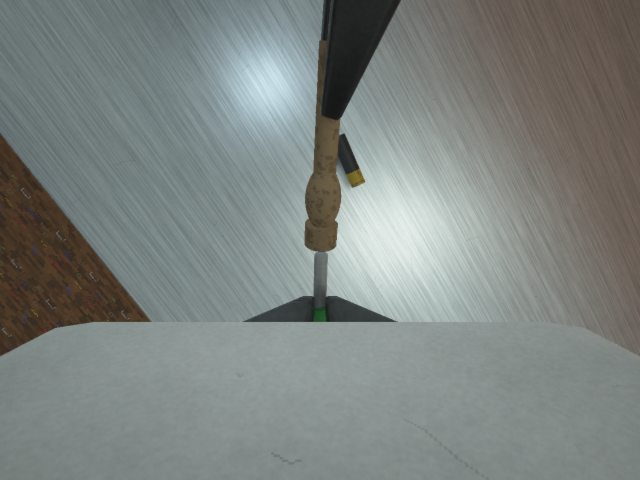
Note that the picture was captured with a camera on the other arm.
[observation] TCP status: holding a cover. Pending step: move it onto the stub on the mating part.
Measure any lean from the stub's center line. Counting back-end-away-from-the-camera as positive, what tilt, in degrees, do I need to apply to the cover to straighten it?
11 degrees
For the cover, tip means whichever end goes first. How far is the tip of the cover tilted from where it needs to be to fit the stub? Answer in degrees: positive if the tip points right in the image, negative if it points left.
-2°
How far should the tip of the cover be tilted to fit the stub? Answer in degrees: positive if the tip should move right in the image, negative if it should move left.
+2°
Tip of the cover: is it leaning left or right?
Left.
